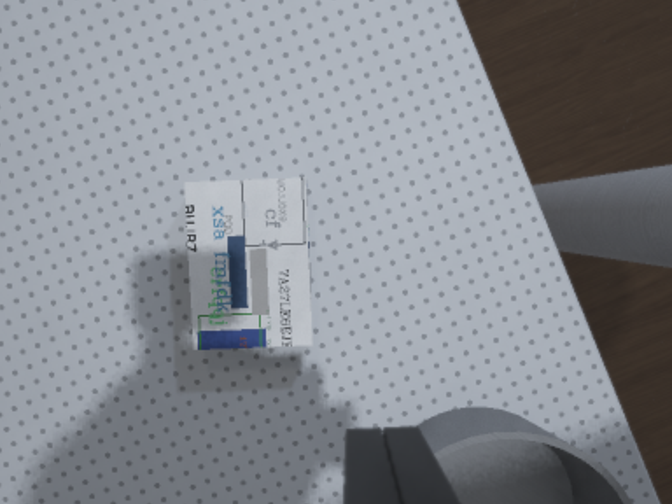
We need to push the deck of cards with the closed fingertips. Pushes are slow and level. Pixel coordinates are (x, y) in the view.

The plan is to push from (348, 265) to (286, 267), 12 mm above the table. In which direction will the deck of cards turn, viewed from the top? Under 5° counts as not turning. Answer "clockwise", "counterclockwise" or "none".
none
